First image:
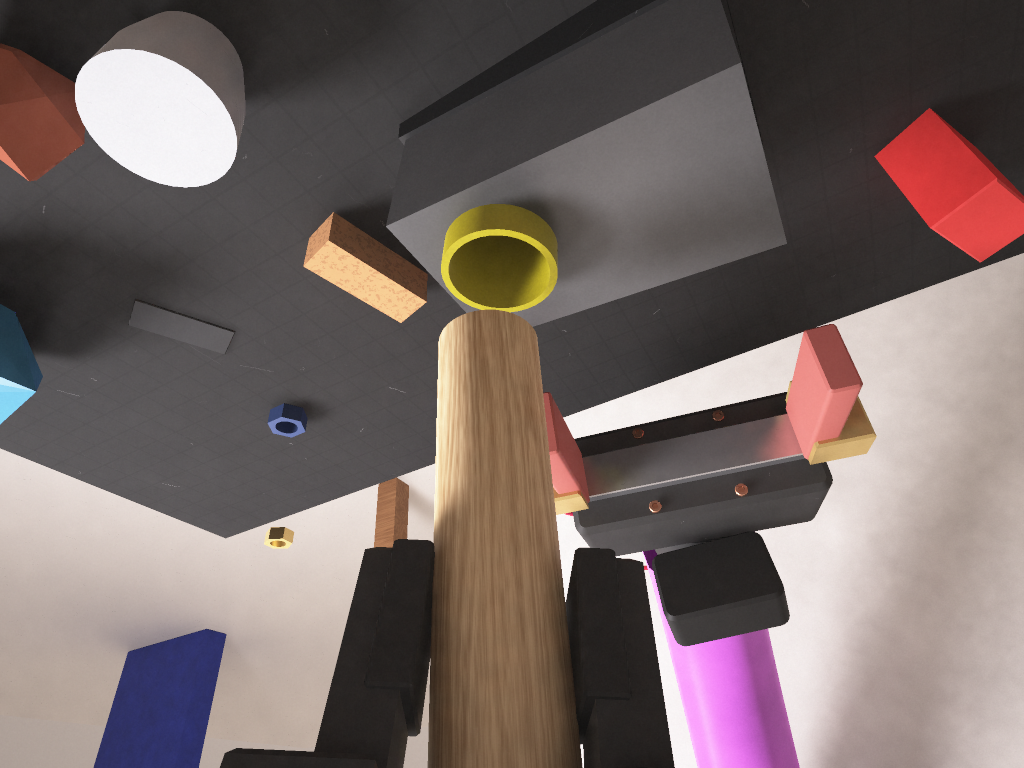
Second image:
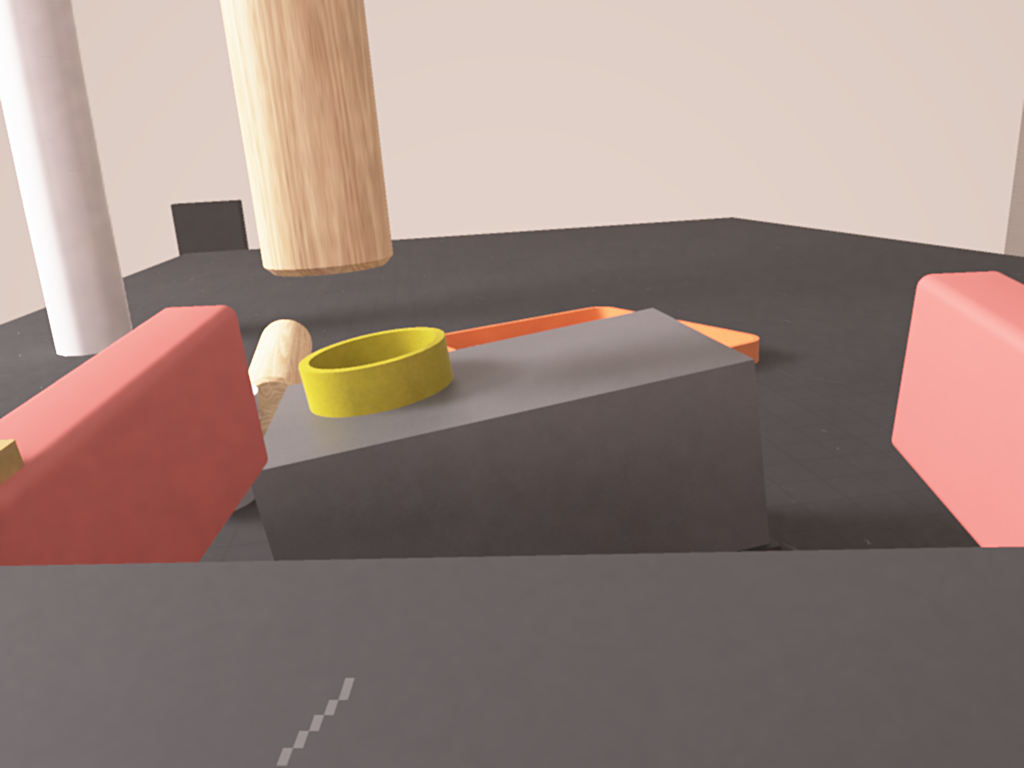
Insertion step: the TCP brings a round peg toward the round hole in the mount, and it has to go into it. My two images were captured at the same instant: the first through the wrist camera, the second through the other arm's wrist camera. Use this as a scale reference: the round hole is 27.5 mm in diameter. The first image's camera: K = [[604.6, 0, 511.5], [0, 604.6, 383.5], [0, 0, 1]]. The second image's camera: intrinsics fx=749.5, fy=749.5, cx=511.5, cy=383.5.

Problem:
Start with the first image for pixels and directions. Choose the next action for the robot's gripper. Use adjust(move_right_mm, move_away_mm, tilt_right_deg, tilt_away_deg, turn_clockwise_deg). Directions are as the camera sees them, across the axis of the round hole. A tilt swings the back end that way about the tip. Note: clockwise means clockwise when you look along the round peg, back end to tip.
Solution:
adjust(1.7, -4.9, -5, 4, 0)
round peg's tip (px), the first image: [488, 339]
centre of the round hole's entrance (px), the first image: [499, 274]
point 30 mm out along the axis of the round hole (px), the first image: [493, 364]
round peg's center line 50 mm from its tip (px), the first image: [495, 518]
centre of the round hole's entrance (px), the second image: [372, 348]
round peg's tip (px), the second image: [330, 267]
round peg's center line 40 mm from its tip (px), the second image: [301, 54]
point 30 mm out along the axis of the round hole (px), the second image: [338, 207]
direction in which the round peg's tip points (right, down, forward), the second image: [0.07, 0.96, 0.28]
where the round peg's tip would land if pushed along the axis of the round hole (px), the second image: [352, 355]
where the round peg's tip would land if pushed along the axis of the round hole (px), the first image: [492, 286]
